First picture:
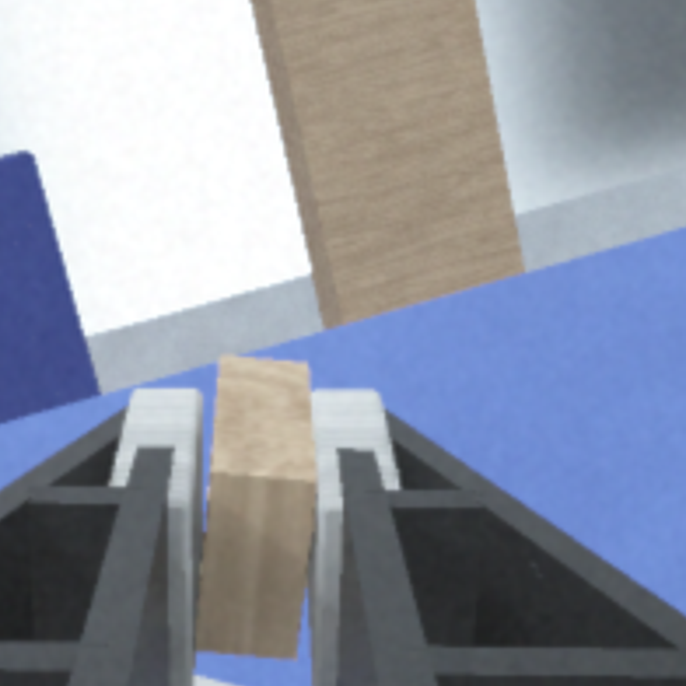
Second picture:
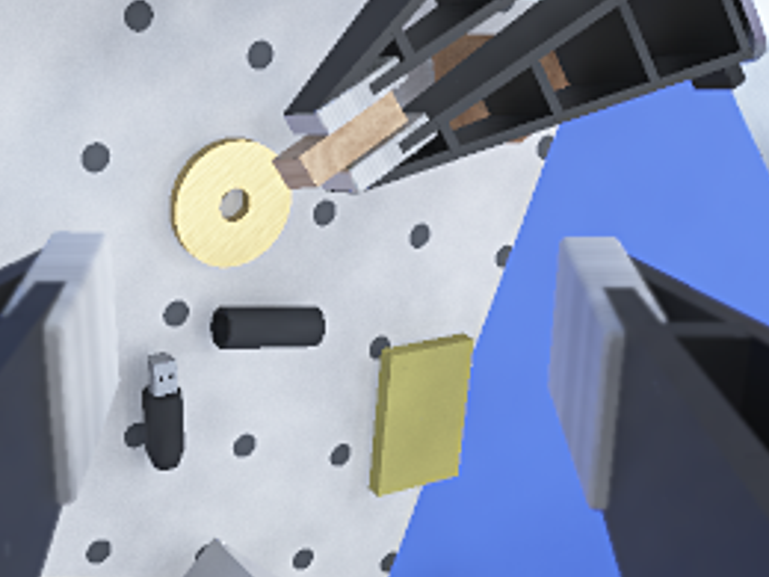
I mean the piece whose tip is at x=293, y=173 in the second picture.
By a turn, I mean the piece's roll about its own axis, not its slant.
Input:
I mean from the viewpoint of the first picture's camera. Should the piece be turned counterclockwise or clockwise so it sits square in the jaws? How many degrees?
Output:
Counterclockwise, 5.0°

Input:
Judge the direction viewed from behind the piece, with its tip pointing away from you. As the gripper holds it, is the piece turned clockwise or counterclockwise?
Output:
Clockwise

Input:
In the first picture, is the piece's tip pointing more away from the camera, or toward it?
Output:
Away
